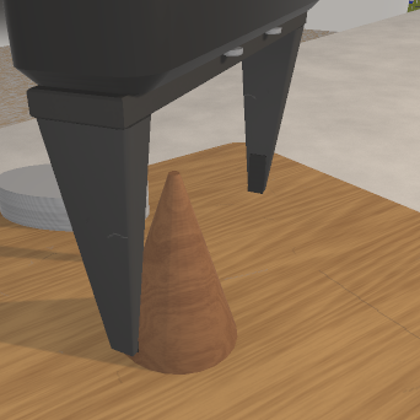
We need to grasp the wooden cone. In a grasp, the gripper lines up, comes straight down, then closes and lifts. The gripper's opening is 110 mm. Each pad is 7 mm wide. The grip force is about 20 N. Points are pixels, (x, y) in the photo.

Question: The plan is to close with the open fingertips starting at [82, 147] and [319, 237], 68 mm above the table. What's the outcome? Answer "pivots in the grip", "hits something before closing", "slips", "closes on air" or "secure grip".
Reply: secure grip
